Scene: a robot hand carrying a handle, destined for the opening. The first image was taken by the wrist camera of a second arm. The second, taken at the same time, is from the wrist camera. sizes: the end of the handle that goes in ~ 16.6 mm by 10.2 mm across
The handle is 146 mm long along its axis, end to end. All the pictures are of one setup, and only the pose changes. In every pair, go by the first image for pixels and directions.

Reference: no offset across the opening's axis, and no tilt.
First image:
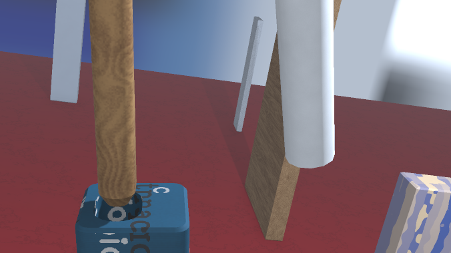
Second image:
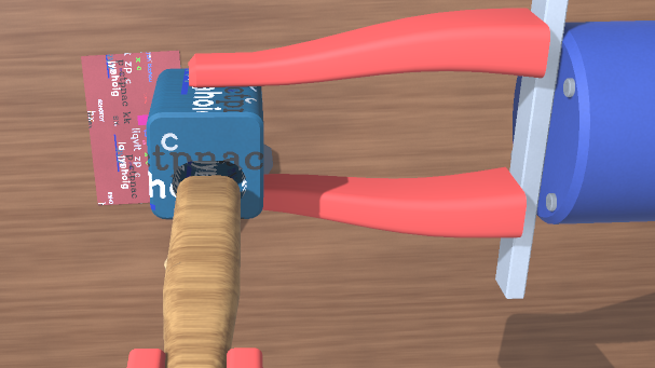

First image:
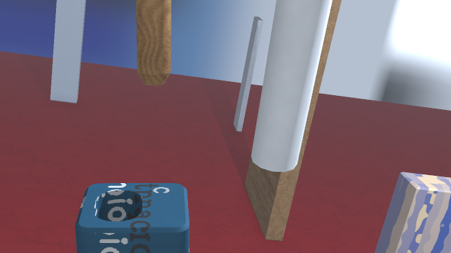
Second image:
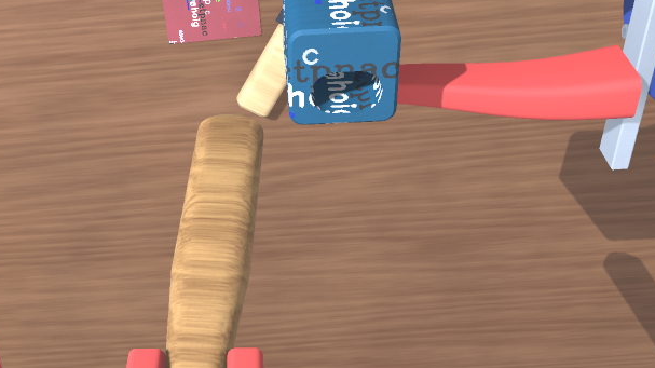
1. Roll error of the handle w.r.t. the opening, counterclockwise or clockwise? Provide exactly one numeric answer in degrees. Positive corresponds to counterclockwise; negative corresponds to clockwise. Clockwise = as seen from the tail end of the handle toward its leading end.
-2

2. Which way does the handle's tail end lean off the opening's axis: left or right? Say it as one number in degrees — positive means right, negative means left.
0
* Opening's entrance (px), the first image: [118, 205]
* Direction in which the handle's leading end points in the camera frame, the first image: [-0.01, 0.95, 0.32]

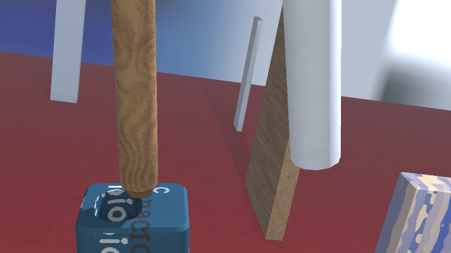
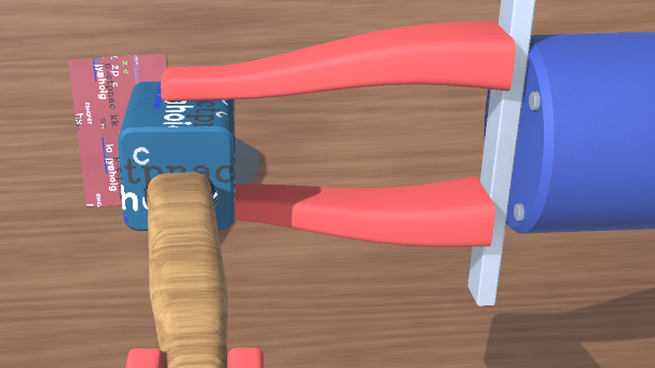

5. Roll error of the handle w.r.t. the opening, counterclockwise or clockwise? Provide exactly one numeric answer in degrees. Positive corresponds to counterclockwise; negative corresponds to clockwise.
0

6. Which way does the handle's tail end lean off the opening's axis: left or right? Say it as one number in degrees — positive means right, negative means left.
-1
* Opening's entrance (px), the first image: [118, 205]
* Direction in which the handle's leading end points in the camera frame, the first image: [-0.01, 0.87, 0.49]

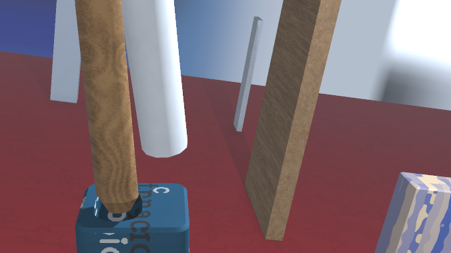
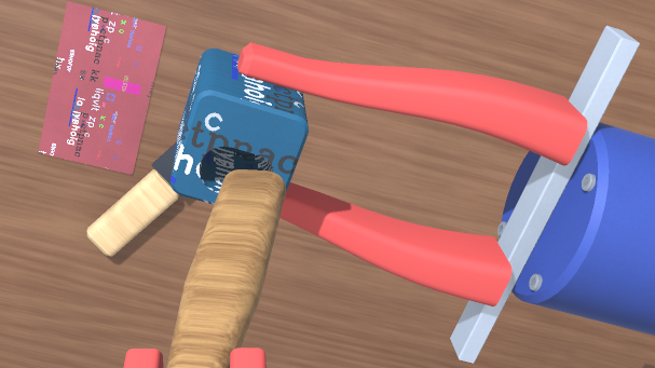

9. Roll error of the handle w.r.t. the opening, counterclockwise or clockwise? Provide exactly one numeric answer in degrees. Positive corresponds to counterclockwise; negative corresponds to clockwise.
18

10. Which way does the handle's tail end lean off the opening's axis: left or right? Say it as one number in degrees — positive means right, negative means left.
-3
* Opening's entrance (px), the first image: [118, 205]
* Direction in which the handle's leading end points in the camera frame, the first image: [0.06, 0.96, 0.28]
